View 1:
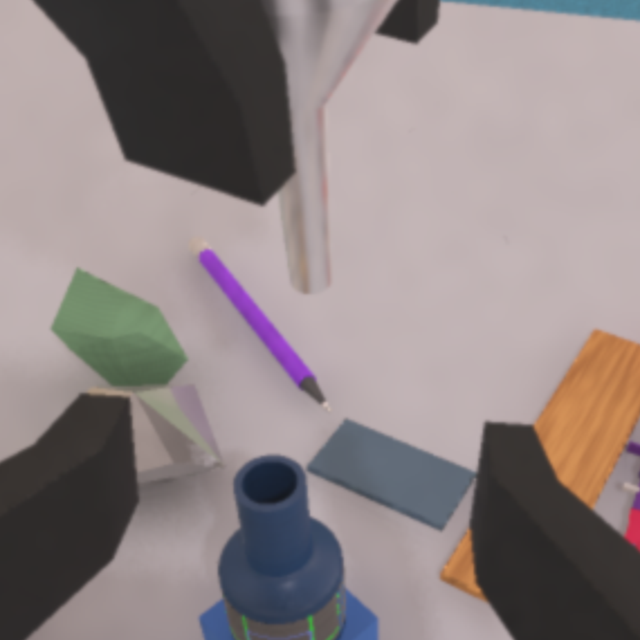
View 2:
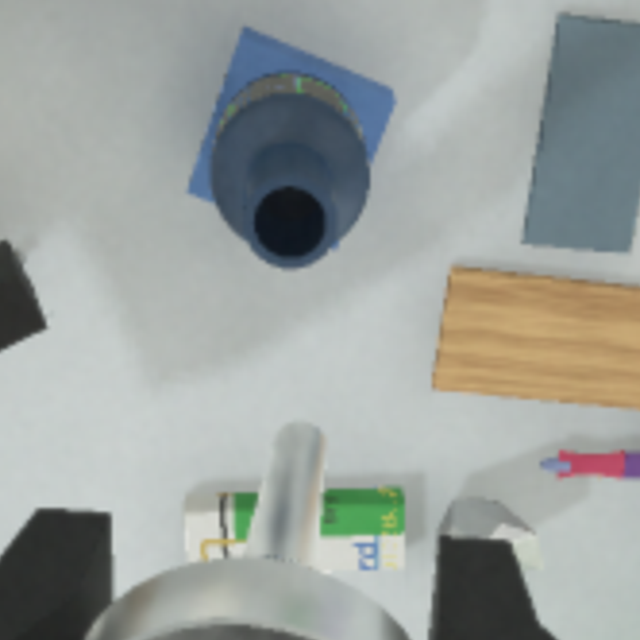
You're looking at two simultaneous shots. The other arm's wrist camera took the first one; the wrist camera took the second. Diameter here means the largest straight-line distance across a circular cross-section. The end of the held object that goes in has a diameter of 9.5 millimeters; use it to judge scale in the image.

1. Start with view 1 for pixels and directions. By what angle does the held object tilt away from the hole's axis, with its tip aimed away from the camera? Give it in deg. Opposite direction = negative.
5.3
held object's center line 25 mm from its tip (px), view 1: (301, 166)
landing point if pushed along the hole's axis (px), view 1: (325, 497)
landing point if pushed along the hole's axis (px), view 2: (298, 298)
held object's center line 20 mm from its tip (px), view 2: (287, 515)
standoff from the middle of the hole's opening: 64 mm
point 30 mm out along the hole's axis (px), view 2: (290, 274)
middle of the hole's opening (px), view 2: (290, 223)
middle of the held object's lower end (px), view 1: (310, 280)

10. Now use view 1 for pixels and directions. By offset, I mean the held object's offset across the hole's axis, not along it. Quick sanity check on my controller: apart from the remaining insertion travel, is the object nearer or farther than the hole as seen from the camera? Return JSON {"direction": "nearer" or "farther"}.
{"direction": "nearer"}

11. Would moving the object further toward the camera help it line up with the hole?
No
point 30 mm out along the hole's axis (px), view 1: (257, 393)
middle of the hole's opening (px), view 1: (269, 482)
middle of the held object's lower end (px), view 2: (300, 444)

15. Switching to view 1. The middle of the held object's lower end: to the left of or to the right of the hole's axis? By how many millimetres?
13 mm right

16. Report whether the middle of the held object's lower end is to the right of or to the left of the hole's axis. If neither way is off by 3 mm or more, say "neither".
right

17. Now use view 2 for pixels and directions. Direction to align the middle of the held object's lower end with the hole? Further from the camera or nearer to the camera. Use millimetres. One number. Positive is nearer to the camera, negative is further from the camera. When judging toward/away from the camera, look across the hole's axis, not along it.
14

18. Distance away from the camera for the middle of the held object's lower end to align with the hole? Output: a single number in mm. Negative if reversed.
-14

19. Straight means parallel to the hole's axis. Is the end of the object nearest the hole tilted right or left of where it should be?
right

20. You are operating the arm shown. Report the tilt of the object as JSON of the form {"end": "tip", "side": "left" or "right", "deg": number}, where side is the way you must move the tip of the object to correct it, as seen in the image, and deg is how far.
{"end": "tip", "side": "left", "deg": 5.0}
